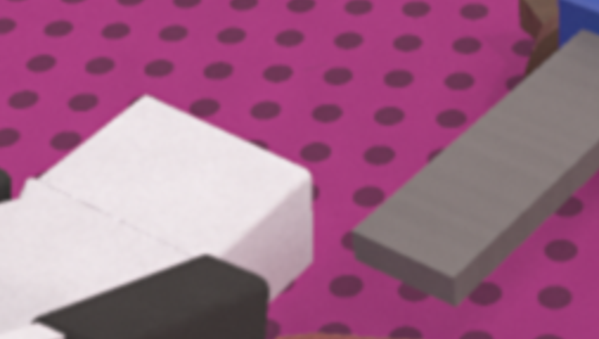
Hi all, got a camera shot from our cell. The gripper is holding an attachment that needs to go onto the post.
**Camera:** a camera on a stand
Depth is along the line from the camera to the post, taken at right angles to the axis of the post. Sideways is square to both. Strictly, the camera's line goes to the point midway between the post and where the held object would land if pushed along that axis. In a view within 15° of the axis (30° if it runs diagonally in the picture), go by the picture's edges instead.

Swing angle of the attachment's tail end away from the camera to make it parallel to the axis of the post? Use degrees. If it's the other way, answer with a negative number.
3
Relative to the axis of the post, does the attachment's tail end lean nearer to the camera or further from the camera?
Nearer
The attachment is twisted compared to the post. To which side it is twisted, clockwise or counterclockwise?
Clockwise
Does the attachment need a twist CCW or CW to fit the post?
It needs a 4° twist CCW.
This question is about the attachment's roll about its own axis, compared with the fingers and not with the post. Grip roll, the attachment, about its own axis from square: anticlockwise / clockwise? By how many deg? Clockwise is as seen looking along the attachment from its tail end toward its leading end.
Clockwise, 8°
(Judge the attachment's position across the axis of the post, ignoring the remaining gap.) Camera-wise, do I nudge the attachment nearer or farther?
nearer
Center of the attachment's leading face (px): (228, 178)
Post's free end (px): (403, 268)
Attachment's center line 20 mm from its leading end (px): (107, 283)
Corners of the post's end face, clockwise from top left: (351, 230), (453, 277), (455, 307), (354, 259)
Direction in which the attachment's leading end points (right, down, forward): [0.53, -0.50, 0.69]
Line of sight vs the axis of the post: 55°
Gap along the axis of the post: 2.7 mm
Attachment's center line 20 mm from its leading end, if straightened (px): (99, 281)
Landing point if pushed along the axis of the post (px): (245, 165)
